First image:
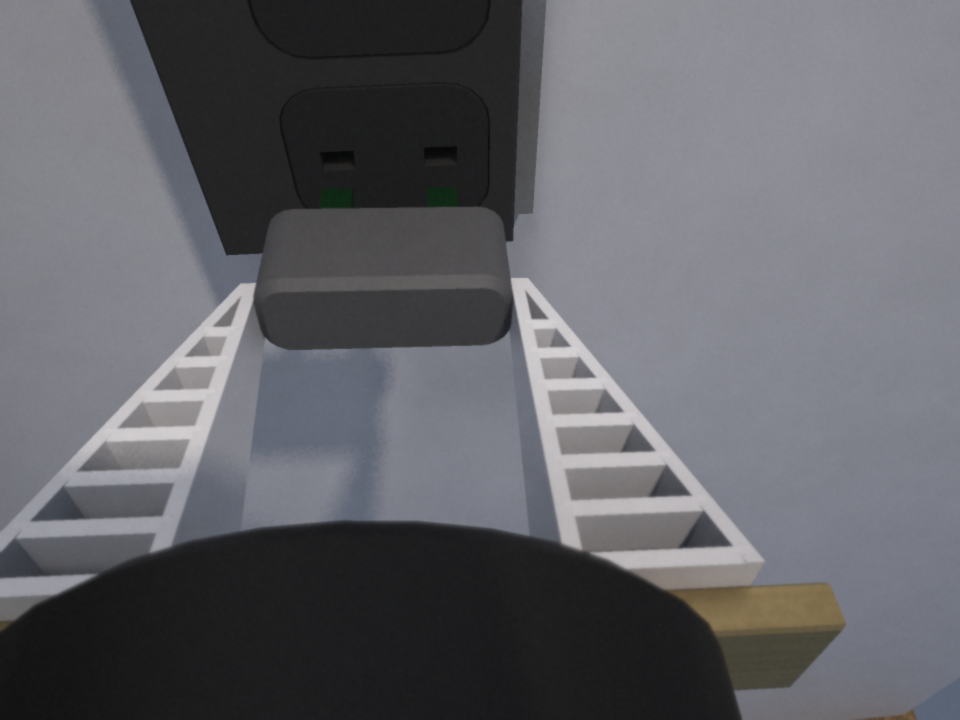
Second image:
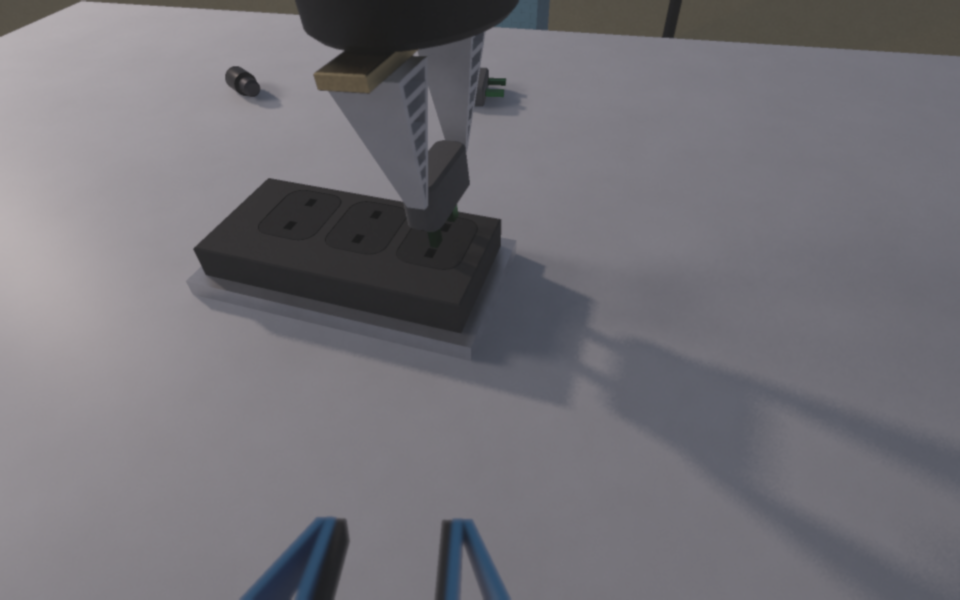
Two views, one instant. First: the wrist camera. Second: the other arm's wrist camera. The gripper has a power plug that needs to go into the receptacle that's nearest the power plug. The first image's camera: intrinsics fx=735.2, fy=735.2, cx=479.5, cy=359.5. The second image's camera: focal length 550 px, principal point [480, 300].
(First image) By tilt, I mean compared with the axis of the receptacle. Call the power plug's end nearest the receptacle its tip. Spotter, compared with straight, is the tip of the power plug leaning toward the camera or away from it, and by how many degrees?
Away from the camera, 5°
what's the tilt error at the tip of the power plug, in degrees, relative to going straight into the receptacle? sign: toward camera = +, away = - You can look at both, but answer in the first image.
-5°
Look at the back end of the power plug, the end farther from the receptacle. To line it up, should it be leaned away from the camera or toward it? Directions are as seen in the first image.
Away
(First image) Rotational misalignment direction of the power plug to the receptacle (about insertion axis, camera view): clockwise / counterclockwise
clockwise
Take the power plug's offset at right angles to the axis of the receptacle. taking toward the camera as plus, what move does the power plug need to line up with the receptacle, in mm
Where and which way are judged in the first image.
+4.3 mm
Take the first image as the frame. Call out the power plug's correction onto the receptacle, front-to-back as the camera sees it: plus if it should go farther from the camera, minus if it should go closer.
-4.3 mm
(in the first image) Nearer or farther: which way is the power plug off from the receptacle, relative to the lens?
Farther
